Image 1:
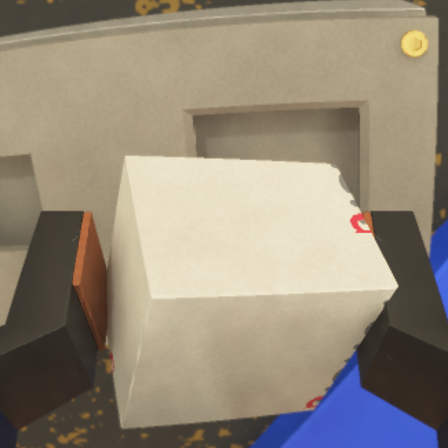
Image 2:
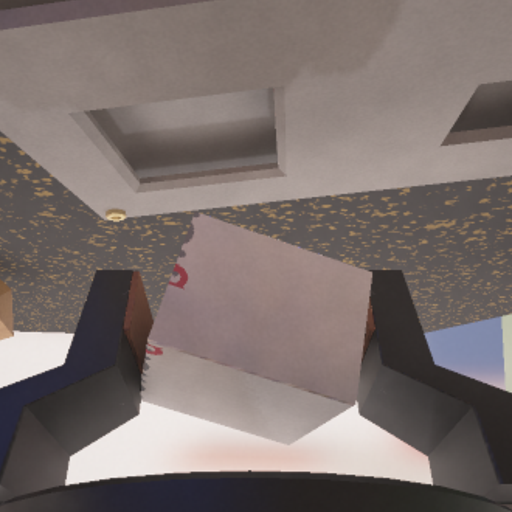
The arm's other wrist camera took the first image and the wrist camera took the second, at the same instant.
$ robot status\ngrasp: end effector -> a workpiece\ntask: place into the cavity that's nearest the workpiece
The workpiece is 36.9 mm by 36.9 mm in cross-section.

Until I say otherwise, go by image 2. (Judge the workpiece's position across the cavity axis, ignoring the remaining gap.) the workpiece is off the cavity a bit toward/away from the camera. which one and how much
away, 4 mm
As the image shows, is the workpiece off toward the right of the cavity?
Yes
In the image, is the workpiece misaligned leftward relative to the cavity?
No
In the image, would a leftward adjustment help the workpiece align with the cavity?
Yes
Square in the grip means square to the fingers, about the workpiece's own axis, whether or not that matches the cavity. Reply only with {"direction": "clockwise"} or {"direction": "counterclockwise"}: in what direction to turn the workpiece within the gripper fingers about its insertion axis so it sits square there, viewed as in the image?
{"direction": "counterclockwise"}
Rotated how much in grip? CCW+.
-14°
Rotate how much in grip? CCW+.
+14°
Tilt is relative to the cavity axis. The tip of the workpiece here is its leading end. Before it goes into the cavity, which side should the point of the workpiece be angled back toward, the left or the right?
It should be angled back toward the left.
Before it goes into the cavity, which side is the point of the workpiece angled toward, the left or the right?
It's angled toward the right.
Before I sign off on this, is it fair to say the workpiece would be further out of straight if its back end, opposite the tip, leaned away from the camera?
No
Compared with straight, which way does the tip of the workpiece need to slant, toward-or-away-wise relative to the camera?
Toward the camera
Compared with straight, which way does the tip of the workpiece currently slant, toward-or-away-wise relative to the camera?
Away from the camera
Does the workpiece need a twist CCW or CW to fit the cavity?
It needs a 17° twist CCW.
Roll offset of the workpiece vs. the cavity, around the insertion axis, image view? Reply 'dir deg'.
cw 17
